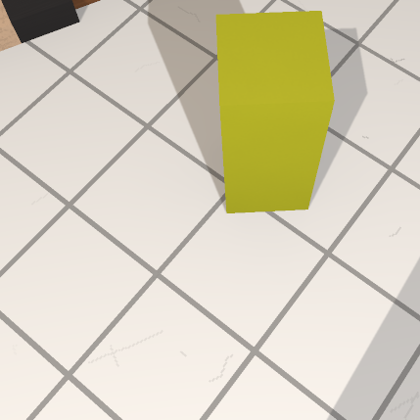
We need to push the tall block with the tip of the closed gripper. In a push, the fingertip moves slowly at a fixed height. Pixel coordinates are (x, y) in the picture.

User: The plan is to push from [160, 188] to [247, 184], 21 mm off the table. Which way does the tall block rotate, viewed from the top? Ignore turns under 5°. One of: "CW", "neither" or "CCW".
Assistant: CCW
